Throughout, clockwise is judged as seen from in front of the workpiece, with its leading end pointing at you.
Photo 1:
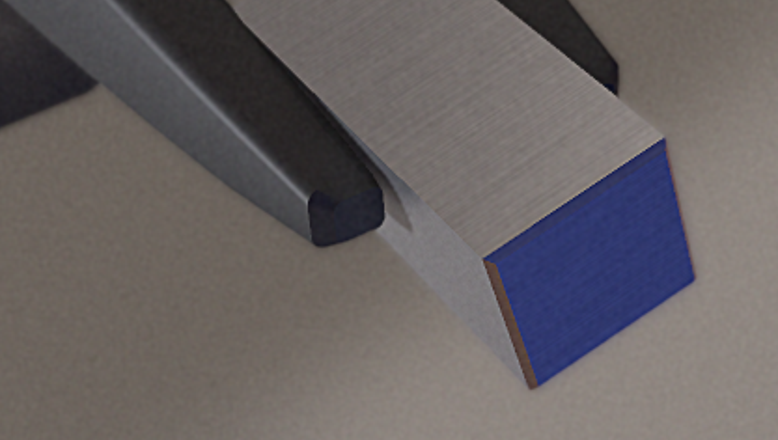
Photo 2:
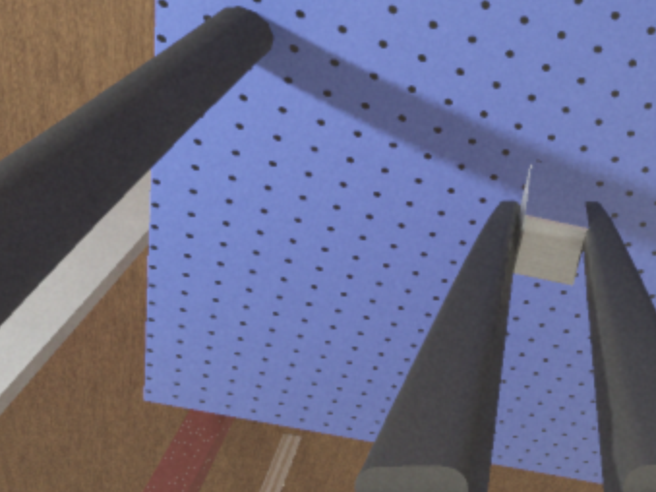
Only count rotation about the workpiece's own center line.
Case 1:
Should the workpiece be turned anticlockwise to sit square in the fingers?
no
